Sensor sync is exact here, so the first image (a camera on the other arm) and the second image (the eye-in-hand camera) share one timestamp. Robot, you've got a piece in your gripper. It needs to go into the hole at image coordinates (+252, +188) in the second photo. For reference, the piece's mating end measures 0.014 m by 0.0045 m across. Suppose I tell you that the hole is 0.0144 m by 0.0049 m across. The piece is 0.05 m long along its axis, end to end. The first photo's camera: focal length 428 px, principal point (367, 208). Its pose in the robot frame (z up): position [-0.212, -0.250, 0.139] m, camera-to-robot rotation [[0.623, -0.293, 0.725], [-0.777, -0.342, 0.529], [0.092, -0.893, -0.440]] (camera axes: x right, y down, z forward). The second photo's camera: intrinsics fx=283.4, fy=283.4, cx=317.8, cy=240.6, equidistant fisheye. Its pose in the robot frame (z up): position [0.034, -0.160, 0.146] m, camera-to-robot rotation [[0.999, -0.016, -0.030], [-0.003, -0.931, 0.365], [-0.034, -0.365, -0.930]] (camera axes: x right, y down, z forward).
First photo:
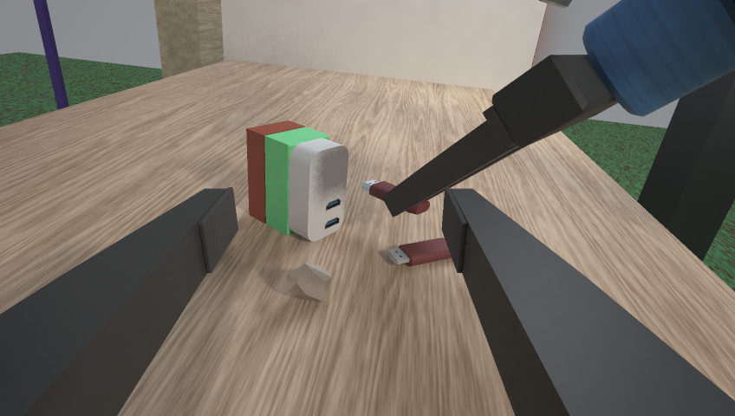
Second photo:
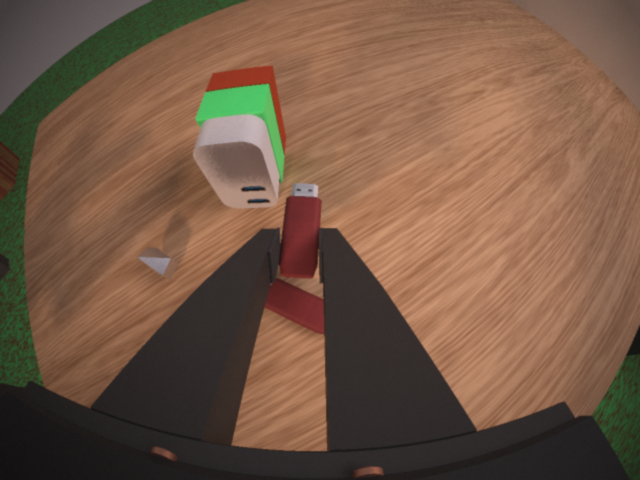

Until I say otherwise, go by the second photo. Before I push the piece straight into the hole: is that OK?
No. Swing the piece's back end 4° right, pivoting on its tip. Shift the piece 30 mm left and 15 mm to the far side. Then slide it straight in.
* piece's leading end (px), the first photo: (368, 183)
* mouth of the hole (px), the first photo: (333, 204)
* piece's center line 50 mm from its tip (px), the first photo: (422, 208)
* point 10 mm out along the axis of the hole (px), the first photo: (344, 208)
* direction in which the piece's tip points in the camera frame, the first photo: [-0.73, -0.36, 0.58]
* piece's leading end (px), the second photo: (305, 185)
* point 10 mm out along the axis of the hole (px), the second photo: (251, 203)
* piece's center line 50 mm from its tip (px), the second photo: (297, 275)
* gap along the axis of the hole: 5 mm
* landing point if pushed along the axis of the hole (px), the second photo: (305, 178)
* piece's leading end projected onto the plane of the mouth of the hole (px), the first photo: (363, 181)
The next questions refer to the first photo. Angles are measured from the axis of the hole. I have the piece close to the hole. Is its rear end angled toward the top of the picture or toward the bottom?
Bottom
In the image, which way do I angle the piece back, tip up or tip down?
Tip down
